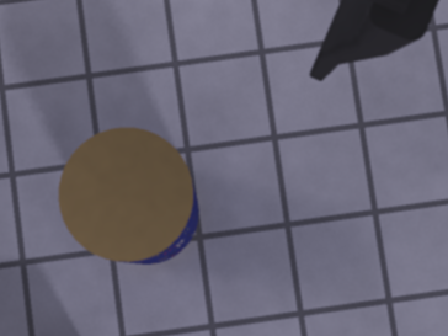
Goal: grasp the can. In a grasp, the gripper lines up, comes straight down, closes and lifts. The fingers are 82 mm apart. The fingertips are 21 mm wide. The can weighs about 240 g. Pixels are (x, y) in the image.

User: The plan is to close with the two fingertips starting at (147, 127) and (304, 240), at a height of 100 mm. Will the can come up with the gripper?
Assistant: No
